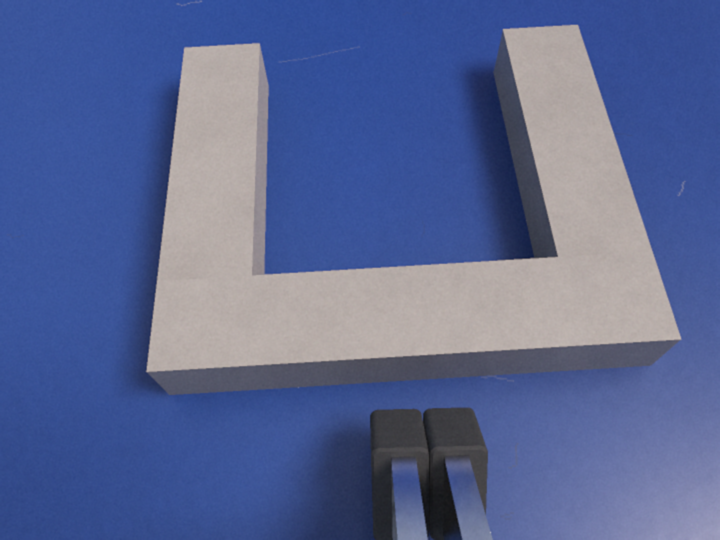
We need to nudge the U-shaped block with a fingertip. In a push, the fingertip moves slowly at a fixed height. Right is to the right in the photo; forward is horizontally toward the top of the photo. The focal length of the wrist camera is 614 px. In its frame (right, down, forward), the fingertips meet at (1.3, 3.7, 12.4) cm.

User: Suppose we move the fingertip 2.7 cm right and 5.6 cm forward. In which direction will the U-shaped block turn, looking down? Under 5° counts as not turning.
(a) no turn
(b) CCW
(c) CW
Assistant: b

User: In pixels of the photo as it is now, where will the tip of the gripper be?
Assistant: (523, 217)

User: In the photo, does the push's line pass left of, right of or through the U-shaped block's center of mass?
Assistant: Right of it

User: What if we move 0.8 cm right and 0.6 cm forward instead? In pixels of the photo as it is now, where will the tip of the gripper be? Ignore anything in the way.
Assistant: (460, 421)

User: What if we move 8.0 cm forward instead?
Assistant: (407, 142)

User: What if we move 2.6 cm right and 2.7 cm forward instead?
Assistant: (531, 328)
